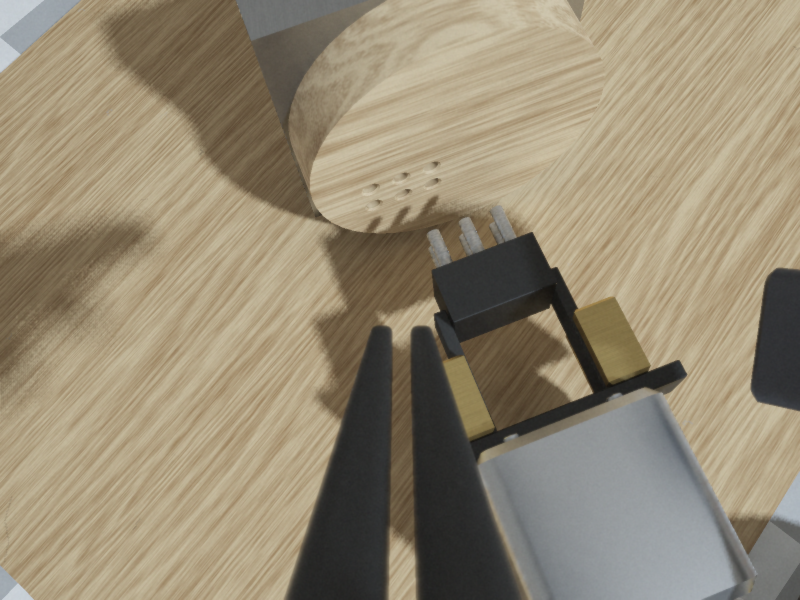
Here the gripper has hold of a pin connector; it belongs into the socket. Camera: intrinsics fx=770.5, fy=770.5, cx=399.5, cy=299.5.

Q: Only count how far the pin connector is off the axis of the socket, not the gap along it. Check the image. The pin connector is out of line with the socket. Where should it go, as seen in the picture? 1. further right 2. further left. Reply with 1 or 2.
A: 2
